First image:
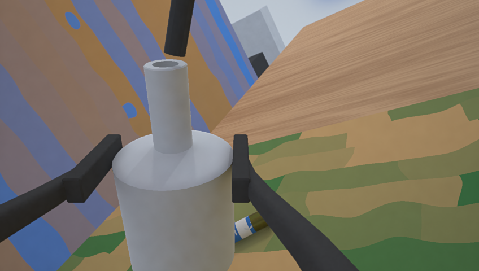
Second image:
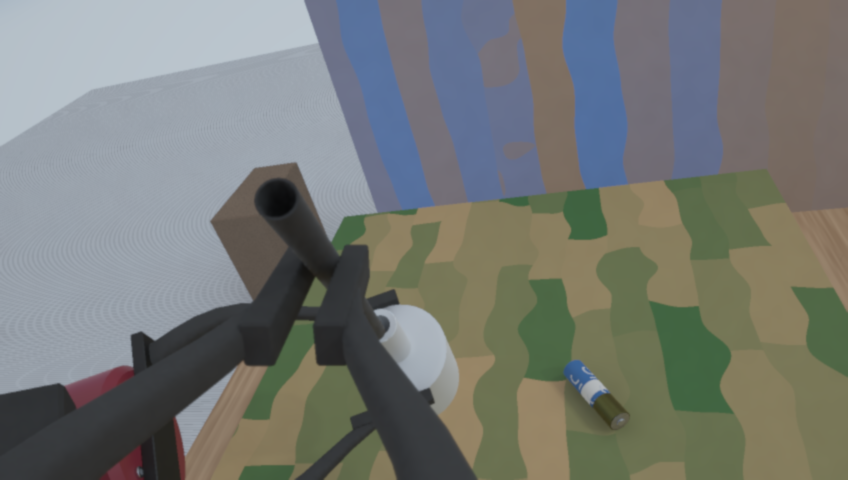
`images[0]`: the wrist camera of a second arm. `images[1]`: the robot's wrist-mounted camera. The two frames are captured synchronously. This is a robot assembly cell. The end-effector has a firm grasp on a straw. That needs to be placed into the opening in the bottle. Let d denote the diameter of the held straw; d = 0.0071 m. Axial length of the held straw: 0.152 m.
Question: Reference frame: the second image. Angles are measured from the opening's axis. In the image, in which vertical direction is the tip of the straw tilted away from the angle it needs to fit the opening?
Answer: Up

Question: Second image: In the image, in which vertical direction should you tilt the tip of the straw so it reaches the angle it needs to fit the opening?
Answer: Down

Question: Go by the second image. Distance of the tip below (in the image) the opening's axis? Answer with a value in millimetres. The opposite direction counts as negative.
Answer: +4.0

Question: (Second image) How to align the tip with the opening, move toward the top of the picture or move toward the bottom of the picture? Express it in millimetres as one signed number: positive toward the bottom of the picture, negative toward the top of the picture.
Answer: -4.0

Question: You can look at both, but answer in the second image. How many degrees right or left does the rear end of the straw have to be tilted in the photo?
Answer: 8° left.
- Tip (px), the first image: [174, 53]
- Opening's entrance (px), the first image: [165, 64]
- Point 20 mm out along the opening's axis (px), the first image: [159, 0]
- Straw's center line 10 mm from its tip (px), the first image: [179, 23]
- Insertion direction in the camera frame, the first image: [0.00, 0.90, 0.44]
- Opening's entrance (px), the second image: [379, 325]
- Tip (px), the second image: [376, 331]
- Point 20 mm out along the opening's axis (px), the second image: [367, 307]
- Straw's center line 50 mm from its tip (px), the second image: [360, 310]
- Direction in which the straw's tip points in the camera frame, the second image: [0.03, 0.29, 0.96]
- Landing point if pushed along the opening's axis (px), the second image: [378, 334]
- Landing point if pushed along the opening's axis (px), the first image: [175, 65]

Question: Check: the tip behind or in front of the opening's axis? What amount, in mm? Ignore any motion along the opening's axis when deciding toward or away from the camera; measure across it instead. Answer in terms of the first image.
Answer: In front, 2.2 mm

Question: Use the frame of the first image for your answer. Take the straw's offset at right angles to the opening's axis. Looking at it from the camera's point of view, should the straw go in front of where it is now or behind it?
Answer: behind

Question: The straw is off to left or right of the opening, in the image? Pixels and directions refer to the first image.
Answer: Right
